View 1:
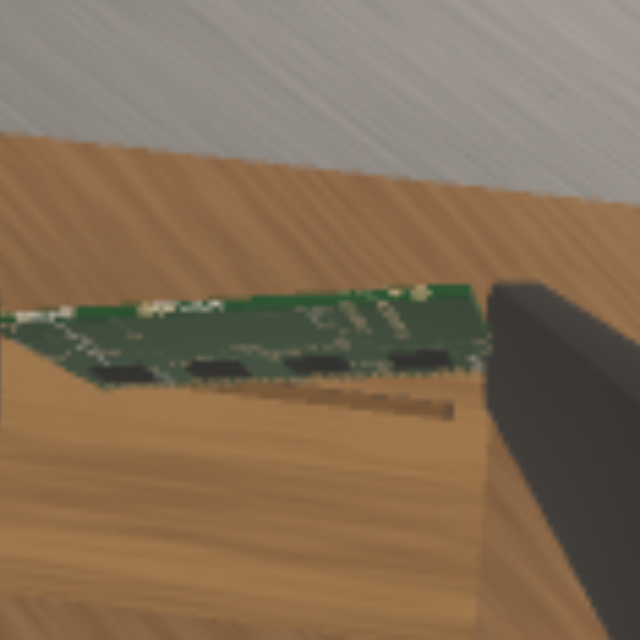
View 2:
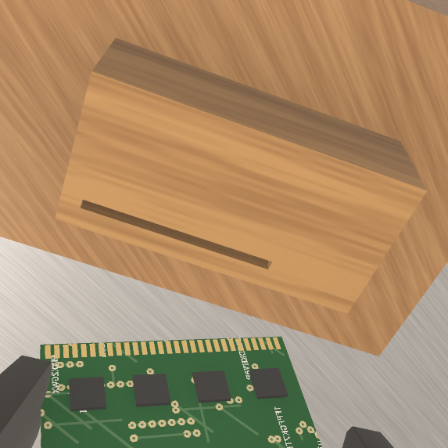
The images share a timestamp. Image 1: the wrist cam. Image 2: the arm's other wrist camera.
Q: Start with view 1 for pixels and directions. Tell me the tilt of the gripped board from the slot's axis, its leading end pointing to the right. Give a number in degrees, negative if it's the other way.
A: 18

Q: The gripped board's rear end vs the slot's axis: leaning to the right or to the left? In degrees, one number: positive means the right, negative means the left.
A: -18

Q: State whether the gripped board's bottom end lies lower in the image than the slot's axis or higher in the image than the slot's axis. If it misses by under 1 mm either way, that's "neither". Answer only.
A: neither

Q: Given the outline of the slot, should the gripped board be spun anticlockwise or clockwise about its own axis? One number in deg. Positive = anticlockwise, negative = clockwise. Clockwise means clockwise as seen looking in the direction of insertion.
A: -7

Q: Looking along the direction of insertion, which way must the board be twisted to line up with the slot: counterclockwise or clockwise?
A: clockwise

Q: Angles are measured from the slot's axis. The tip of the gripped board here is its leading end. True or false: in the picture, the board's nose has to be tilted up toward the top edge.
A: True
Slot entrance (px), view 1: (281, 391)
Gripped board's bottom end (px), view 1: (294, 376)
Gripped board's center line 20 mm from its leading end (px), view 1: (262, 348)
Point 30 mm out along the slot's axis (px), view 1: (298, 383)
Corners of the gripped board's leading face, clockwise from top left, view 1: (109, 379), (495, 362), (496, 373), (109, 390)
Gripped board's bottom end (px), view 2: (167, 341)
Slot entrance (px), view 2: (177, 235)
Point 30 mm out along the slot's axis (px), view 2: (166, 297)
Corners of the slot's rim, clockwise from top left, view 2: (82, 199), (272, 261), (268, 269), (80, 208)
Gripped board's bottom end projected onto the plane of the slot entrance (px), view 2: (184, 237)
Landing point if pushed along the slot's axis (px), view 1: (269, 389)
